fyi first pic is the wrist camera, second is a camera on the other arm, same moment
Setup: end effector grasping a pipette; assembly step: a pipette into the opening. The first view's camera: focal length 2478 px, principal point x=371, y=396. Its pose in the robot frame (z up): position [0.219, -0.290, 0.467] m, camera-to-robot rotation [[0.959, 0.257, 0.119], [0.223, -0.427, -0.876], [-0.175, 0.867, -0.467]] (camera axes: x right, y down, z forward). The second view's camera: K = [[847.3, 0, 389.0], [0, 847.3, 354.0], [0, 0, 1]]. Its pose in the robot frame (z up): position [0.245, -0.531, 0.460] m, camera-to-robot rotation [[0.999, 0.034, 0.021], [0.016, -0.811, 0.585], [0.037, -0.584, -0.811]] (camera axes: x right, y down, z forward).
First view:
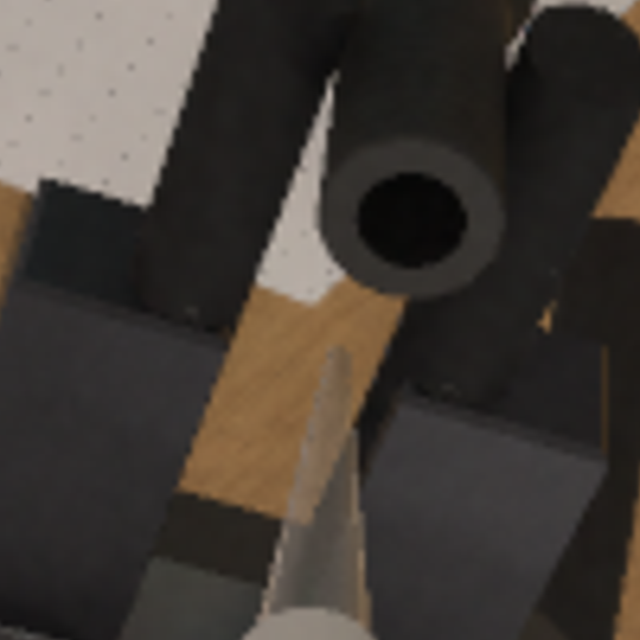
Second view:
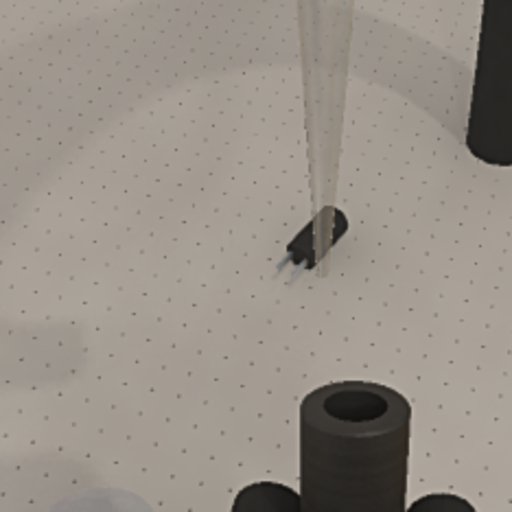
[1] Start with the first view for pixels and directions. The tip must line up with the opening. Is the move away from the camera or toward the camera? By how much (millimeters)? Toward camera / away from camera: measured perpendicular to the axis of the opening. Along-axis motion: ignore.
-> toward, 1 mm

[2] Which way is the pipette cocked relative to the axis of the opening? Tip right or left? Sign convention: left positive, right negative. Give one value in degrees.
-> +1

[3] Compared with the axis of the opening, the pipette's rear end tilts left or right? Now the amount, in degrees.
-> right, 1°

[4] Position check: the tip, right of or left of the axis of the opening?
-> left

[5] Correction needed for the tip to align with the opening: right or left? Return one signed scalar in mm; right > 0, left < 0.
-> +5

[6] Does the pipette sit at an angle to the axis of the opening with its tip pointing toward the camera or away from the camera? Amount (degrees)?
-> away, 3°
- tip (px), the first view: x=337, y=353
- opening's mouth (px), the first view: x=411, y=221
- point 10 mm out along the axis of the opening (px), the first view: x=407, y=282
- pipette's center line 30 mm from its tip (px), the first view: x=318, y=575
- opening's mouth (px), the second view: x=355, y=405
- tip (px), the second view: x=322, y=276
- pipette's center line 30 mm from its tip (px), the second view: x=324, y=32
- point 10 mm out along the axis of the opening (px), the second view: x=357, y=342
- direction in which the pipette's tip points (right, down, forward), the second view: [-0.04, 0.92, 0.38]
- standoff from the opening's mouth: 20 mm
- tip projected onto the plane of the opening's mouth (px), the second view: x=321, y=410
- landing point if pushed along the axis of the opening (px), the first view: x=351, y=222

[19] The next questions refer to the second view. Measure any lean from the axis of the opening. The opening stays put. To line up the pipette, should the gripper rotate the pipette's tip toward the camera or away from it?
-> Rotate the tip 3° away from the camera.

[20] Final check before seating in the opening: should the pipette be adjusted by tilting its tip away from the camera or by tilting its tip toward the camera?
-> It should be adjusted by tilting its tip 3° away from the camera.

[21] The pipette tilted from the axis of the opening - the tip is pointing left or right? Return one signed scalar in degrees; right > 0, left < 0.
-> 0
